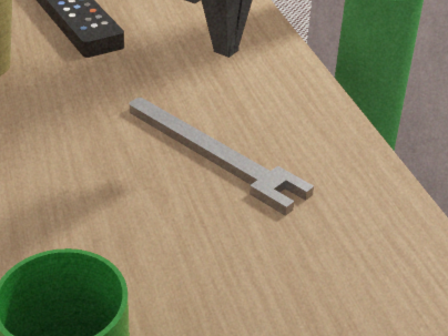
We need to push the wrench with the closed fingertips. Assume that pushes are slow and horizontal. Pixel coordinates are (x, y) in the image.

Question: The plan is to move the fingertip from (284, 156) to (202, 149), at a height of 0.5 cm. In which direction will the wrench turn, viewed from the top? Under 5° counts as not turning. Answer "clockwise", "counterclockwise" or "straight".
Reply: straight
